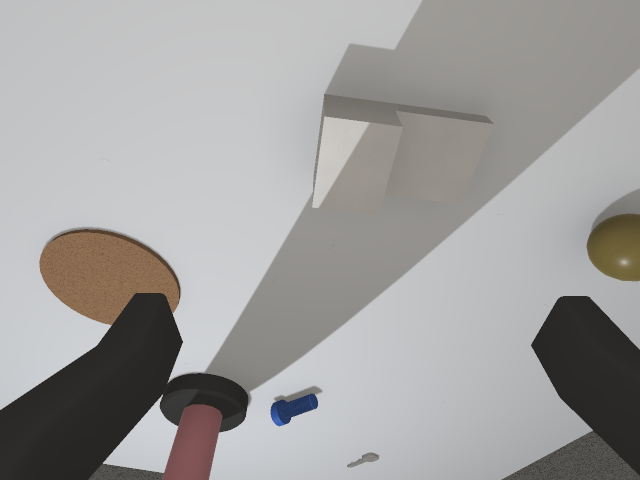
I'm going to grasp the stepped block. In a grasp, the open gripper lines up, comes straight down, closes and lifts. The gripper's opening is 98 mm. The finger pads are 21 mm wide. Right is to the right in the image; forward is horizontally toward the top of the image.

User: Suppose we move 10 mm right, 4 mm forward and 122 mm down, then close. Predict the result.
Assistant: It's held firmly, and lifts cleanly.

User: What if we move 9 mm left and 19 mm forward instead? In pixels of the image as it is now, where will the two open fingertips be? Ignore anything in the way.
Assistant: (117, 267) and (535, 270)

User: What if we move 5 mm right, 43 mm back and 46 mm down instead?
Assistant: (244, 302) and (467, 304)
